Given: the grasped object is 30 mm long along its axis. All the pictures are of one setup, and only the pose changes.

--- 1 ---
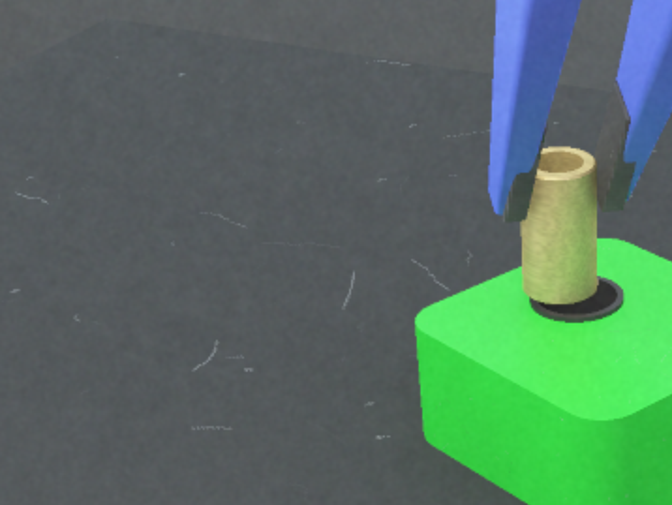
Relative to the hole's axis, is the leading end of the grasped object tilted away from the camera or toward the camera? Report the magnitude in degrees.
Away, 1 degree

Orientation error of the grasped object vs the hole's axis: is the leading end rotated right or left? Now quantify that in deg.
Left, 1 degree

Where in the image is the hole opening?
(576, 295)

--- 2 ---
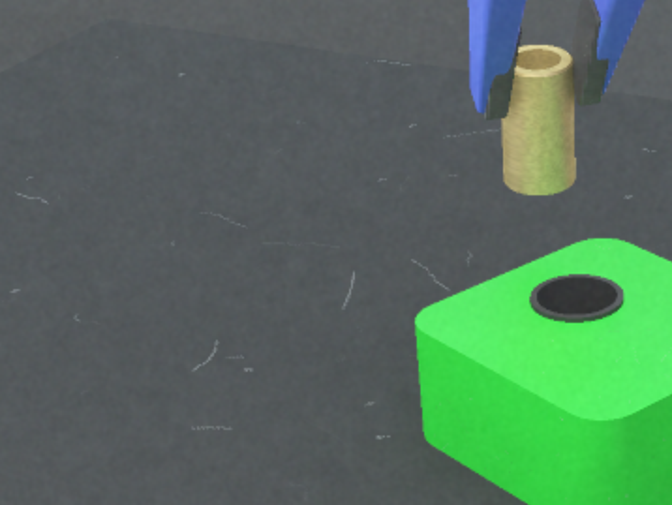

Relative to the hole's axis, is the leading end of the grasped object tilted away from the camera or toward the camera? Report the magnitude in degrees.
Away, 4 degrees

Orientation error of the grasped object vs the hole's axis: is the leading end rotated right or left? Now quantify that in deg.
Left, 1 degree

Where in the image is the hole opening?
(576, 295)

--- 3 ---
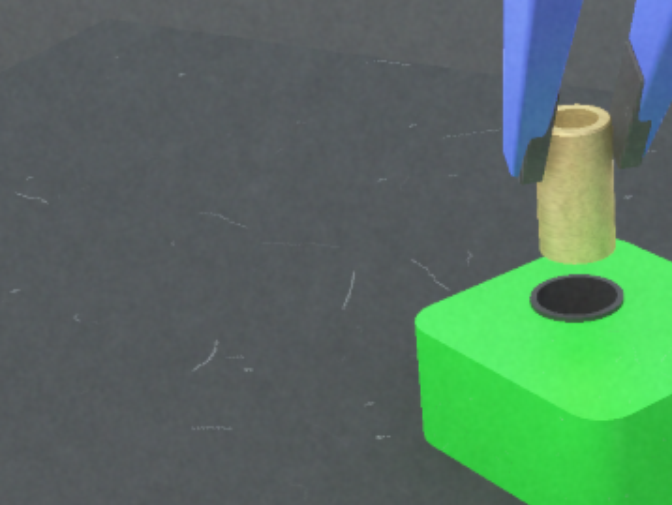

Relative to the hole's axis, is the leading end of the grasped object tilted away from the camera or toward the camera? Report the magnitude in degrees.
0 degrees

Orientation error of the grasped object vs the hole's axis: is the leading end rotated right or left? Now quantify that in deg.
0 degrees

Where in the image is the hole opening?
(576, 295)

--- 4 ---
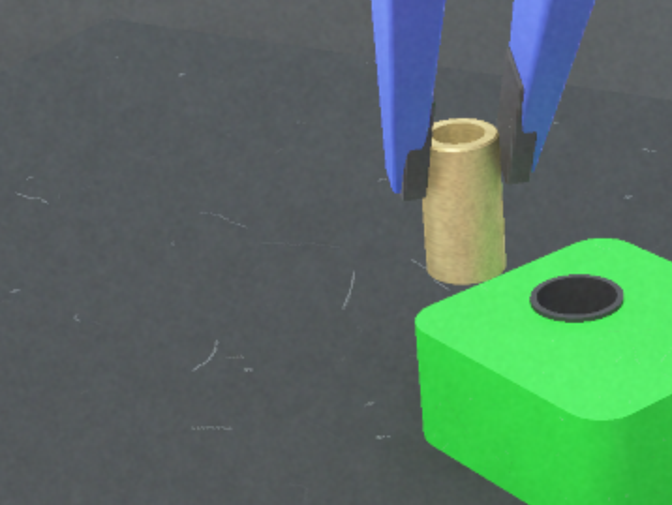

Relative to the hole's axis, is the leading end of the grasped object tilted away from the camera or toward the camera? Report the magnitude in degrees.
0 degrees

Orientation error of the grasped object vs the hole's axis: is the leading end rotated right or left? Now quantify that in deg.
0 degrees

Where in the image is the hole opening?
(576, 295)
